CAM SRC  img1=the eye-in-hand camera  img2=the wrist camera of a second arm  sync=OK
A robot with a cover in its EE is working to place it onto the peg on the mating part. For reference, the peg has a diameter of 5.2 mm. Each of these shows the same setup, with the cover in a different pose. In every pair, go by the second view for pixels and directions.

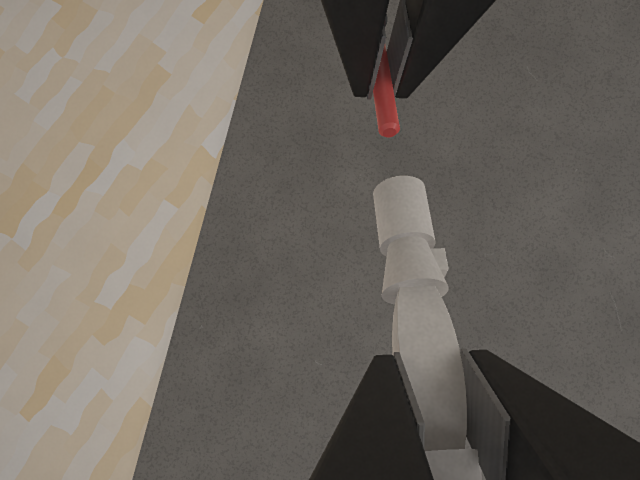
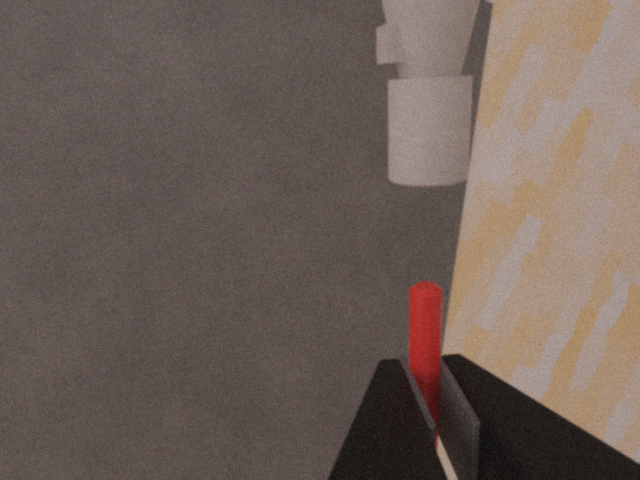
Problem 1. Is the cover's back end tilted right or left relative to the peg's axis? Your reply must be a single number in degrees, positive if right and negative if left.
0

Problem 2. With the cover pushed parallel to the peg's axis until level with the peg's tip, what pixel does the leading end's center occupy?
x=425, y=285

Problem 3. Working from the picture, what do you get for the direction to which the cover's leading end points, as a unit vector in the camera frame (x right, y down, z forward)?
[0.05, 0.95, 0.31]

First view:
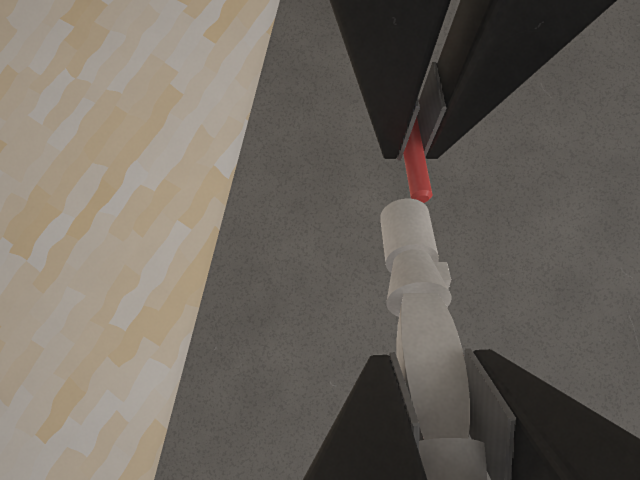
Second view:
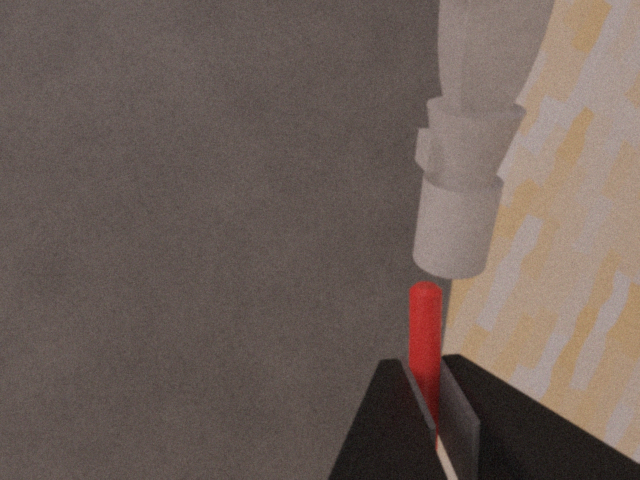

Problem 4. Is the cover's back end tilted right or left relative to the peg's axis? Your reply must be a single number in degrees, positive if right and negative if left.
7

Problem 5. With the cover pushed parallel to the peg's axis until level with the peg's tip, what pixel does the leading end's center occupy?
x=448, y=278

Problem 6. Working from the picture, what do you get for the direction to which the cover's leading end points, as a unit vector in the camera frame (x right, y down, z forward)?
[-0.02, 0.87, 0.49]

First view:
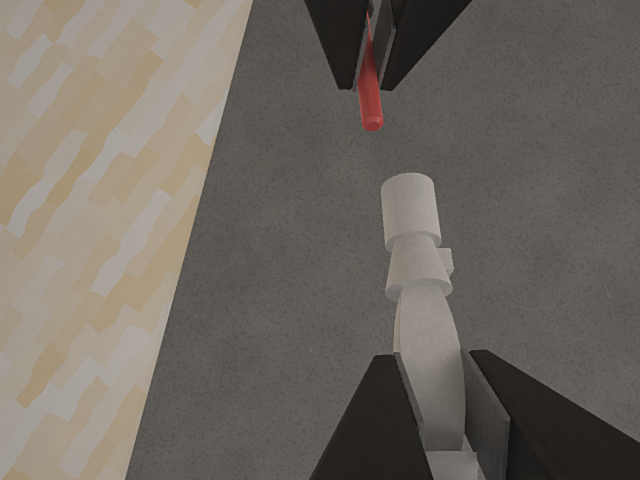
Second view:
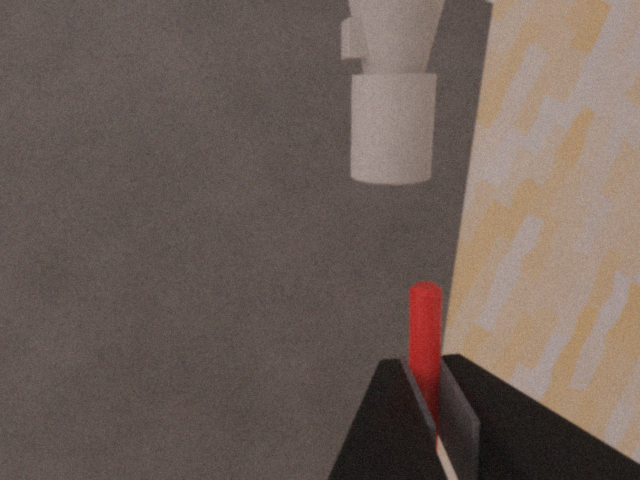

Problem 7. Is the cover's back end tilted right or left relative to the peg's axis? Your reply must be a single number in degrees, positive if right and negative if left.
2

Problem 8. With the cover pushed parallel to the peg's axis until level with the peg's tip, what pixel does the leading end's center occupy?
x=391, y=289

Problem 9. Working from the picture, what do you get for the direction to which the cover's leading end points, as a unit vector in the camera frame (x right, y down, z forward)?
[0.01, 0.95, 0.30]

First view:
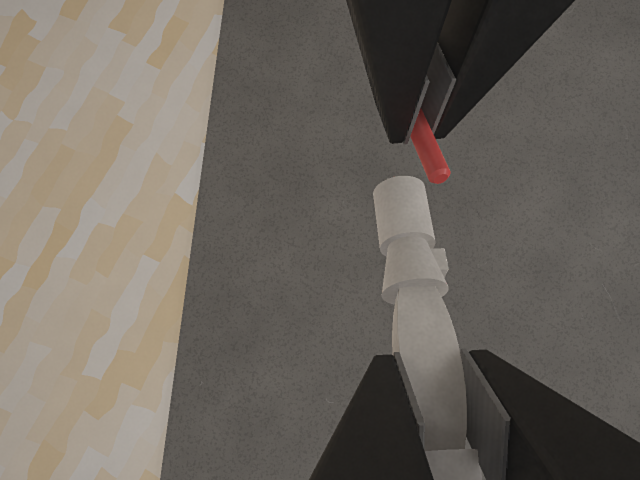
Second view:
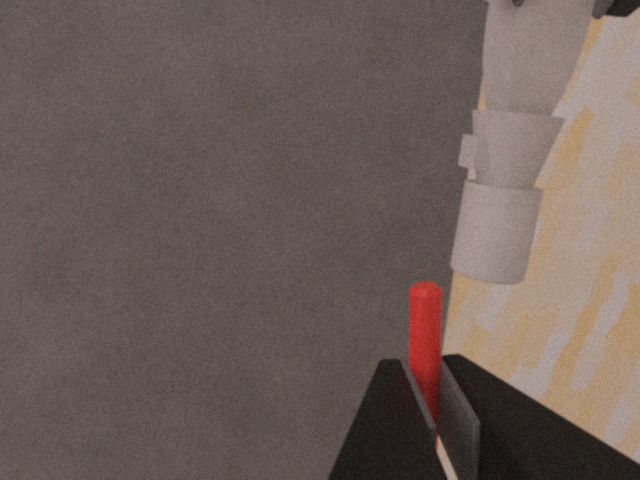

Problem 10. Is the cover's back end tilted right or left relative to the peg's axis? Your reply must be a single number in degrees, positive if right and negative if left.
7

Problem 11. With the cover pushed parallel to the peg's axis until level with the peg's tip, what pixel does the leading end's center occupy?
x=486, y=278

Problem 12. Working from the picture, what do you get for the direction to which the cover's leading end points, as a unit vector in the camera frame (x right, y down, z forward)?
[-0.10, 0.96, 0.25]

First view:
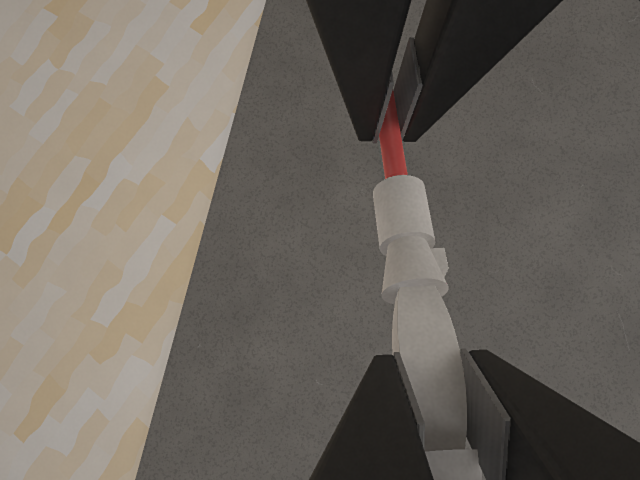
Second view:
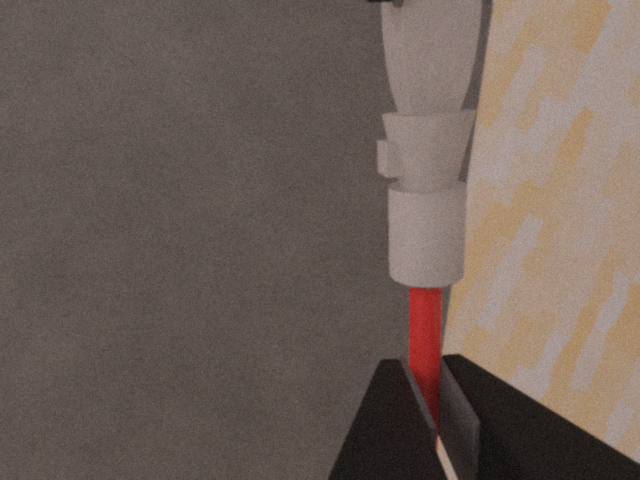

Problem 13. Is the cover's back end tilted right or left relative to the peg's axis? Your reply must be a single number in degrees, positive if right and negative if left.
0

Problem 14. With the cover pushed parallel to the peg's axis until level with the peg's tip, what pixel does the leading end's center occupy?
x=425, y=285

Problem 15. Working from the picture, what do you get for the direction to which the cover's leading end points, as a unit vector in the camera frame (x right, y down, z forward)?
[0.06, 0.95, 0.30]

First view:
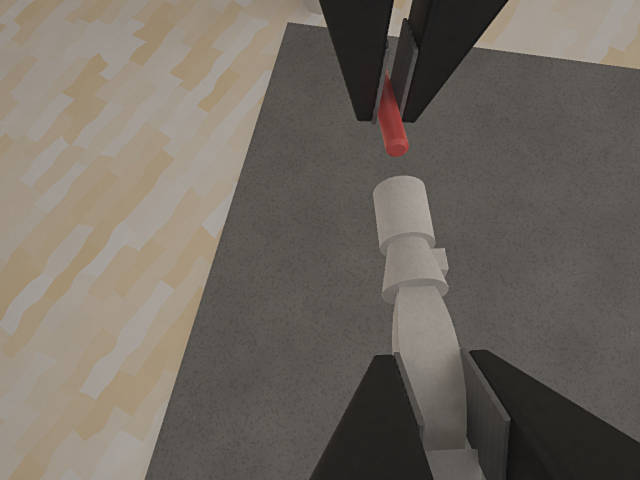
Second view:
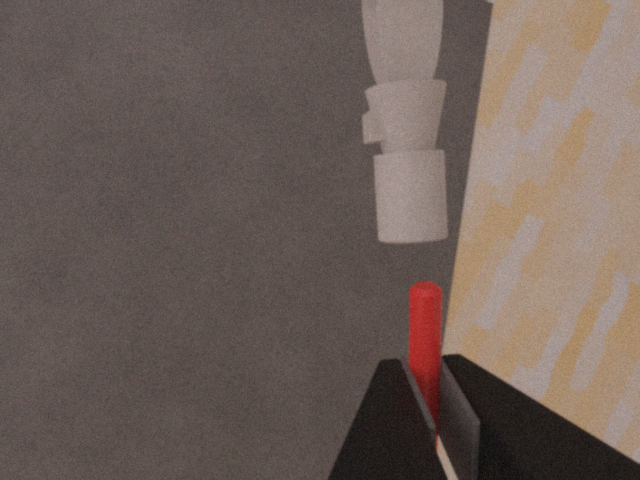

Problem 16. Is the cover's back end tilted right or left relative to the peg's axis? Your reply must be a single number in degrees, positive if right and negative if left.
-3

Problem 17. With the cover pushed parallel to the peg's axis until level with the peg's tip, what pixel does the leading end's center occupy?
x=412, y=270

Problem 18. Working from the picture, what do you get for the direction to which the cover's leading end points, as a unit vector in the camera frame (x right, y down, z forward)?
[0.07, 0.99, 0.11]
